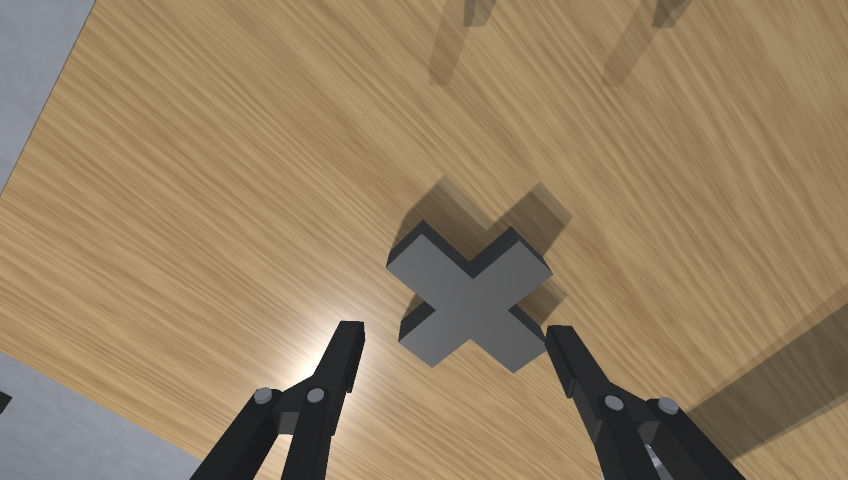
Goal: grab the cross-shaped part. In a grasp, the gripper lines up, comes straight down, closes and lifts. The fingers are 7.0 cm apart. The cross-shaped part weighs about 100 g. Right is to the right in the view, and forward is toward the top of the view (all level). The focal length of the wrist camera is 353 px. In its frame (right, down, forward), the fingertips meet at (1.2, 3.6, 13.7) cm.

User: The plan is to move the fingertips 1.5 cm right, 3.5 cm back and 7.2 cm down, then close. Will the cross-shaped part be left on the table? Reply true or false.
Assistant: false

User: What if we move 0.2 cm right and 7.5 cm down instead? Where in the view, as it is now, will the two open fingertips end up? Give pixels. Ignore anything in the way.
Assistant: (391, 248) and (511, 250)

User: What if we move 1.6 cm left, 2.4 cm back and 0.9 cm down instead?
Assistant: (335, 360) and (494, 363)

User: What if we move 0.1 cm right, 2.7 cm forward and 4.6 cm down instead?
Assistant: (380, 223) and (527, 225)

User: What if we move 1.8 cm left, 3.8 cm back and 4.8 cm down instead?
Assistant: (352, 330) and (477, 333)

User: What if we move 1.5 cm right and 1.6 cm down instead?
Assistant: (407, 307) and (571, 310)

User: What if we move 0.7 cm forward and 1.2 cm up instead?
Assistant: (357, 337) and (558, 341)

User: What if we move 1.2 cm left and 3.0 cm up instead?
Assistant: (311, 391) and (535, 396)

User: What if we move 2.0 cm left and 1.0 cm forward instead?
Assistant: (310, 307) and (495, 311)
